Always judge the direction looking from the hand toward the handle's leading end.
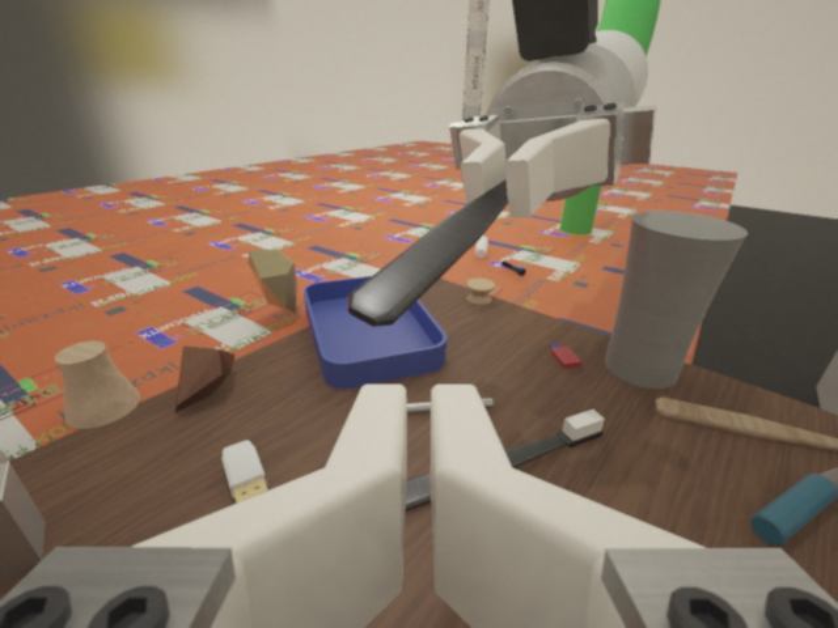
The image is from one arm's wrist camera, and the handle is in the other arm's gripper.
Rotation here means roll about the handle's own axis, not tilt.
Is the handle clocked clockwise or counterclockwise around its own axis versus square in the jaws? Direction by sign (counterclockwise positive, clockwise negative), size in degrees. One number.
+19
